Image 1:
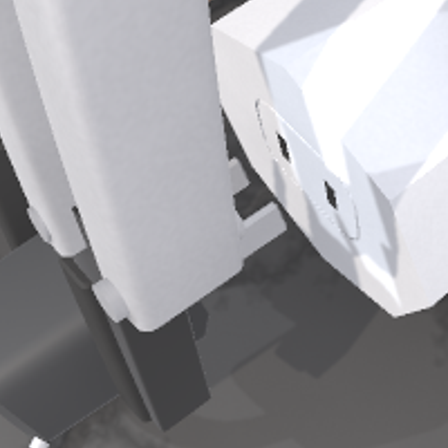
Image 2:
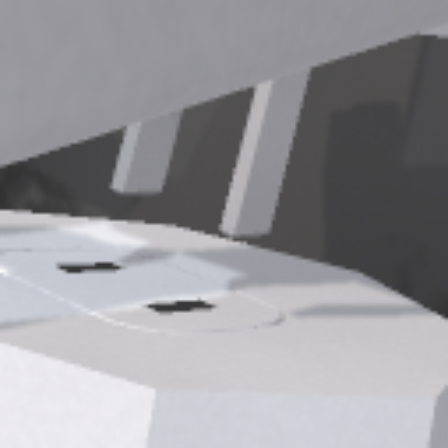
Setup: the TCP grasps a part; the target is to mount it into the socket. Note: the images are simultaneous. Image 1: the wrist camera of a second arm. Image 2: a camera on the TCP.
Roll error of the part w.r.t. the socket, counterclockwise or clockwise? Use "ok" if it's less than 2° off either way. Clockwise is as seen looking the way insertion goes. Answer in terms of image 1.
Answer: counterclockwise
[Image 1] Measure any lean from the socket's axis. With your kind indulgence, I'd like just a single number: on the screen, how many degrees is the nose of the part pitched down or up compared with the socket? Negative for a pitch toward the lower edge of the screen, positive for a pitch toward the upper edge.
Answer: -2°
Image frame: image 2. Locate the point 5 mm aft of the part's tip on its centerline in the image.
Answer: (201, 160)
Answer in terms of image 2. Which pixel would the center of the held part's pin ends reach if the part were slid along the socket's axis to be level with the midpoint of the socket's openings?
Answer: (173, 294)
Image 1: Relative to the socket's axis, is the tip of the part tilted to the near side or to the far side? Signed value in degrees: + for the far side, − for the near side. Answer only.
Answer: -4
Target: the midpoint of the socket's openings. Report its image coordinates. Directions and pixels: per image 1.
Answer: (306, 171)
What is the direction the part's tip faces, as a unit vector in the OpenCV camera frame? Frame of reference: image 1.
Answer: [0.80, -0.54, 0.27]
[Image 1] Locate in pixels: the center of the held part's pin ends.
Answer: (261, 191)
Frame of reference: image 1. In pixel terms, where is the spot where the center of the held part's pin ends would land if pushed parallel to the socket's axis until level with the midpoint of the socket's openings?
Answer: (296, 166)
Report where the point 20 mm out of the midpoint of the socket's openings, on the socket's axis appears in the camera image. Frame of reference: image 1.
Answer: (210, 242)
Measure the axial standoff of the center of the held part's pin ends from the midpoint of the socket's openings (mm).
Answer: 7.5
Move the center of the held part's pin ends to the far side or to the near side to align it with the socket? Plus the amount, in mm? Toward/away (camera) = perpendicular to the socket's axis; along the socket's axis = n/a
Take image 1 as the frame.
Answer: 3.4 mm to the near side
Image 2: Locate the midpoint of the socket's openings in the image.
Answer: (134, 286)
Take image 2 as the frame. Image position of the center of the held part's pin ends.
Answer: (188, 213)
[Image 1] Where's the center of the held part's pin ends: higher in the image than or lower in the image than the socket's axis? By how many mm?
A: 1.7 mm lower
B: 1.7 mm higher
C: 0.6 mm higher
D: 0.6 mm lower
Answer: B
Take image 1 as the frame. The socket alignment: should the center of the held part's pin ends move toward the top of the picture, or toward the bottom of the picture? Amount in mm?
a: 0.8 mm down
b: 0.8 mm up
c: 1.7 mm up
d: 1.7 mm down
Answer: d
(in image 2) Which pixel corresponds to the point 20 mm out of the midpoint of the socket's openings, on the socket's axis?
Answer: (173, 73)
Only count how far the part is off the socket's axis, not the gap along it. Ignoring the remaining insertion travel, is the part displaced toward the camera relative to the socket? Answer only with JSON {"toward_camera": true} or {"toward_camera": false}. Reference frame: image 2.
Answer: {"toward_camera": true}
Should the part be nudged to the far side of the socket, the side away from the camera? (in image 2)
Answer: Yes
